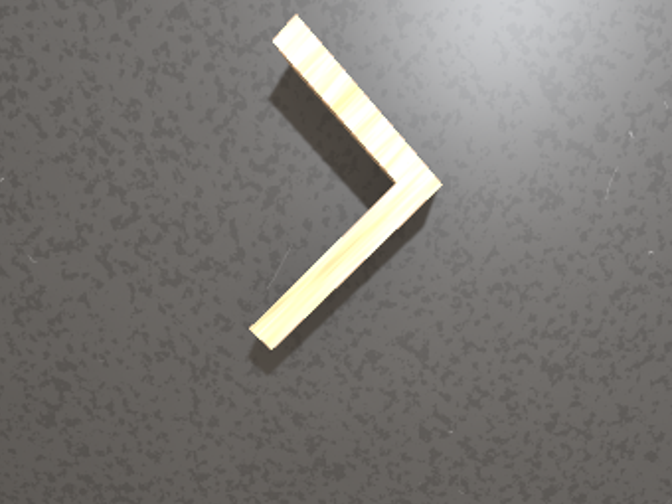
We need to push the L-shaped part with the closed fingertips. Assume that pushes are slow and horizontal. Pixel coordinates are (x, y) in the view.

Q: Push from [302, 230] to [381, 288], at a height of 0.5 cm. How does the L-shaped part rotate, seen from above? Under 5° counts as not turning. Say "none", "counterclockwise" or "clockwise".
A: counterclockwise
